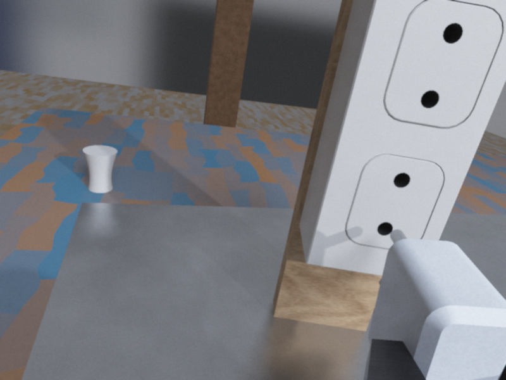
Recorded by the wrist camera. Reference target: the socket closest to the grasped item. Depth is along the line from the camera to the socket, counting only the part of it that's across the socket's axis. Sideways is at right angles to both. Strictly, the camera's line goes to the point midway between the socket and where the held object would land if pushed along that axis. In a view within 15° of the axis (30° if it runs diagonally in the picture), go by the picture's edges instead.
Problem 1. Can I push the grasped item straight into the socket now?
No. Twist the grasped item 6.0° clockwise, as seen from its back end. Shift the grasped item 10 mm right and 12 mm to the near side. Then push it straight in.
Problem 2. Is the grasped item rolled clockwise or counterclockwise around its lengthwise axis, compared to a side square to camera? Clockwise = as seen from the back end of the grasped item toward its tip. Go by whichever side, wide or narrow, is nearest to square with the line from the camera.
clockwise
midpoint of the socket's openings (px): [393, 205]
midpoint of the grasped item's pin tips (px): [390, 258]
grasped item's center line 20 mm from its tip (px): [411, 297]
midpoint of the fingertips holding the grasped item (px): [439, 352]
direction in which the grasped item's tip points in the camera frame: [0.05, -0.39, 0.92]
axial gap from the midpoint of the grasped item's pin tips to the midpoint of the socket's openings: 10 mm
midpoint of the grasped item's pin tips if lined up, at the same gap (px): [402, 218]
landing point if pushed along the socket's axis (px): [382, 243]
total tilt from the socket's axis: 0.0°
